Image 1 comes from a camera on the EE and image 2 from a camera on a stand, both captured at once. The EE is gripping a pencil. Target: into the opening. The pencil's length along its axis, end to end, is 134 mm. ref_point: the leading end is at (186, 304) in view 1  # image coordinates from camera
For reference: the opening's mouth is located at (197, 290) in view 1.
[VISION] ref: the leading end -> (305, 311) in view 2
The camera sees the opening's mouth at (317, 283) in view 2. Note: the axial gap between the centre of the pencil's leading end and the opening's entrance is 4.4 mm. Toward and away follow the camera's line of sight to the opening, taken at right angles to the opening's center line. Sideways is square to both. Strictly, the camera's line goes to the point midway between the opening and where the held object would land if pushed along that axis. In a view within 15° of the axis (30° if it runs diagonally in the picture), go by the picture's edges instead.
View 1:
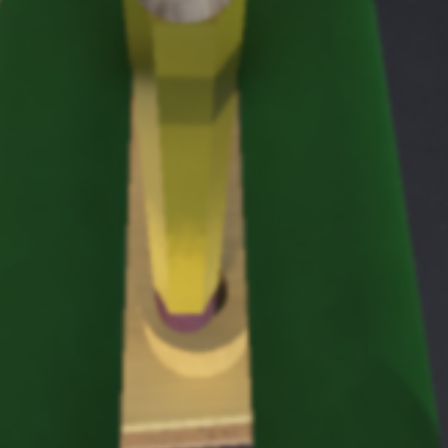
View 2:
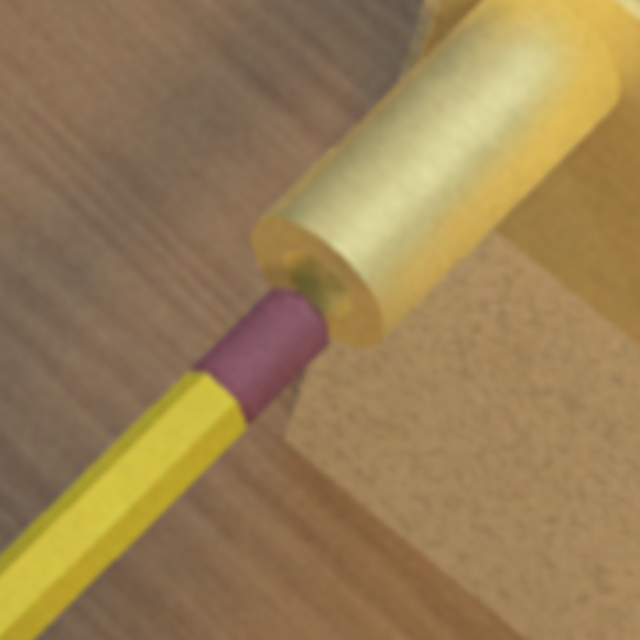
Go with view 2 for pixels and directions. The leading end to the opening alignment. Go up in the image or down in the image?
Up
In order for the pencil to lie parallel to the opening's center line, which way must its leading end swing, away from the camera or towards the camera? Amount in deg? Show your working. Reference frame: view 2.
If it were straight, the pencil would be seen about 65° from end-on
It's seen about 68° from end-on
Its rear end leans 68 - 65 = 3° away from the camera, so its leading end points towards the camera
Answer: Away, 3°
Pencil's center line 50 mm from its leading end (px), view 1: (185, 217)
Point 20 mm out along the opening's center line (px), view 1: (197, 267)
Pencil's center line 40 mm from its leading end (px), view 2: (33, 580)
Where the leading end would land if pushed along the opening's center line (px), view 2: (334, 283)
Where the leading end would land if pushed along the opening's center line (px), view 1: (186, 308)
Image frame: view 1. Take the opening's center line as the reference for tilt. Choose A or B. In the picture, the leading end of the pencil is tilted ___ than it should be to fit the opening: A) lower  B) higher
A
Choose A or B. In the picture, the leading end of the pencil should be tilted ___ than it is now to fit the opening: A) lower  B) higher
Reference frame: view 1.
B
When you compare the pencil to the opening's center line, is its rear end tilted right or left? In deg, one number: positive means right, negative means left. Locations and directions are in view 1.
1
